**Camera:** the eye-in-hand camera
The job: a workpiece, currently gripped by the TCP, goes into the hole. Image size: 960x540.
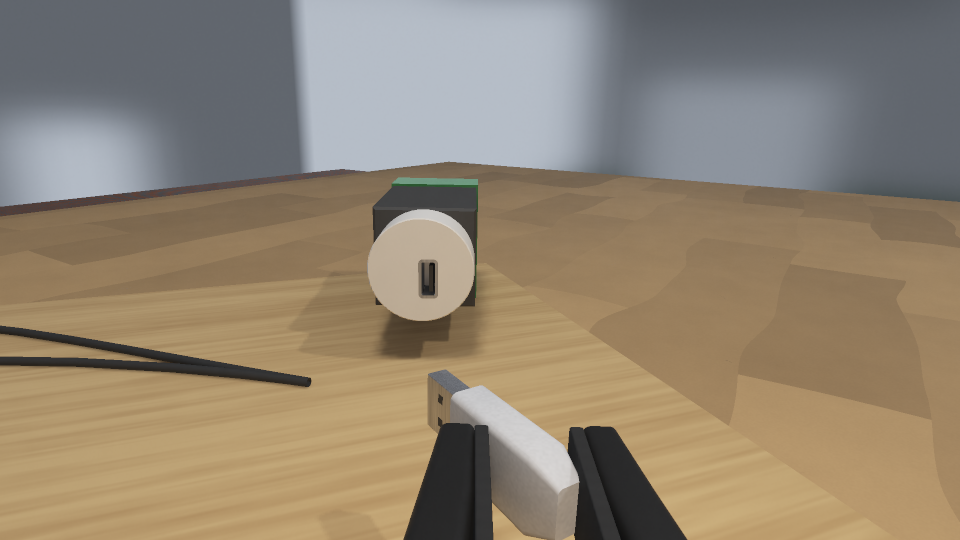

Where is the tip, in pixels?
[436, 396]

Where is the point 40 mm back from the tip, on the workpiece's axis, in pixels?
[561, 505]

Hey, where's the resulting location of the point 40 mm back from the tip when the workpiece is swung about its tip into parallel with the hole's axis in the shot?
[418, 533]

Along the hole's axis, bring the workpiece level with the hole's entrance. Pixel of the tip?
[451, 279]

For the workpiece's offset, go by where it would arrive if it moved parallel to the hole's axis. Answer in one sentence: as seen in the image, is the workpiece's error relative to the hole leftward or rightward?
Its error is rightward.

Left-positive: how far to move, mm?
8.2 mm

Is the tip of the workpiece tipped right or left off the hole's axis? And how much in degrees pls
left, 32 deg

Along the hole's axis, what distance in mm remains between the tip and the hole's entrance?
84.8 mm

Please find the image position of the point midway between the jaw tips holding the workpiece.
[526, 458]

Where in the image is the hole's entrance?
[428, 279]

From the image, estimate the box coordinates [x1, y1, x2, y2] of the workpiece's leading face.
[427, 368, 446, 424]

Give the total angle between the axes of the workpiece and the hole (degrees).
33 deg
